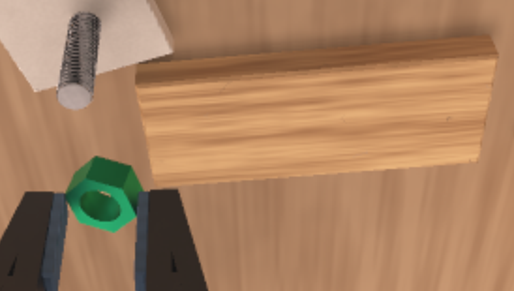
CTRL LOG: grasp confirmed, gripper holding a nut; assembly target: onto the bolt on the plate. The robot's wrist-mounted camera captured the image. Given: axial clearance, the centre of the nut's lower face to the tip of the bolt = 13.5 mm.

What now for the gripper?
Swing the nut's back end 13.4° right and 2.6° farther from the camera, pivoting on its leading end. Shift the nut 7 mm left and 3 mm closer to the camera. Then slide it straight on.

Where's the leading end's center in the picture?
(110, 181)

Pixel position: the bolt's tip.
(74, 97)

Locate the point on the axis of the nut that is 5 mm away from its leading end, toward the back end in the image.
(100, 205)

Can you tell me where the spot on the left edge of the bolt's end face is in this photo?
(56, 95)

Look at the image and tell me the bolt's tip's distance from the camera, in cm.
12.7 cm

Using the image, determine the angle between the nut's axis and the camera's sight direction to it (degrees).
48.5

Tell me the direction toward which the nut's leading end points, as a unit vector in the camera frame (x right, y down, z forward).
[0.20, -0.54, 0.82]

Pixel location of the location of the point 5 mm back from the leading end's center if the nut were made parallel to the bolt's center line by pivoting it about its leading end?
(107, 208)

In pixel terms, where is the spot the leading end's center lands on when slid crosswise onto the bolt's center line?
(64, 161)

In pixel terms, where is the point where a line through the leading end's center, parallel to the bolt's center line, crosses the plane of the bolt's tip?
(116, 117)
